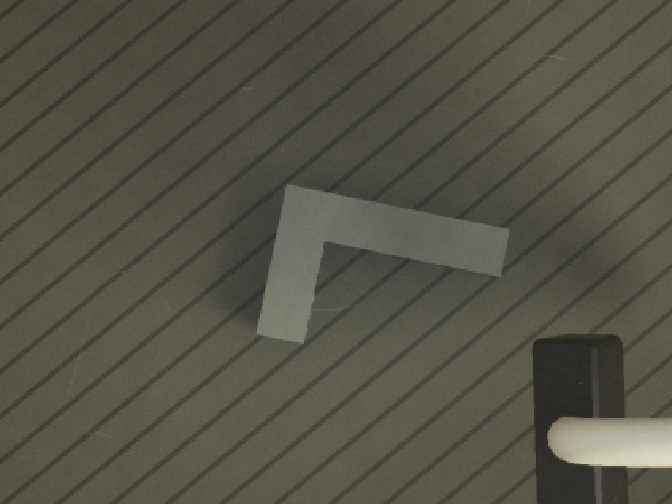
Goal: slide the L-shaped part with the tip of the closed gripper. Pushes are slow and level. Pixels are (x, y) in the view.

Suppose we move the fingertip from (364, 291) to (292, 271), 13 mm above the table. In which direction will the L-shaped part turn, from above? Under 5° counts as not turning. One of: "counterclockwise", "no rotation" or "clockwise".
clockwise
